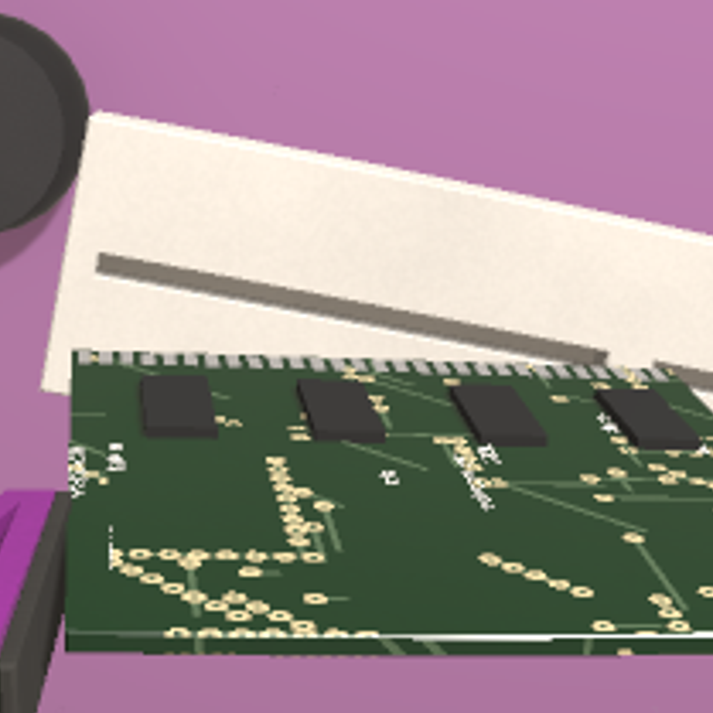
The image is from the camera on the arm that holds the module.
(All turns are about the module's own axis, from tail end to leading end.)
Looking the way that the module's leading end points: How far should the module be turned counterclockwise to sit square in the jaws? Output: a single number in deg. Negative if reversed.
3
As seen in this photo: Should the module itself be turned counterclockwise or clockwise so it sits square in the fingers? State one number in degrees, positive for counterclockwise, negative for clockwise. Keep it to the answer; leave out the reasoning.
3
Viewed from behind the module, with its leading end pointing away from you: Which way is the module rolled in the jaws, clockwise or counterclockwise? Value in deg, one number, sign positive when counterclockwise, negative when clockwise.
-3
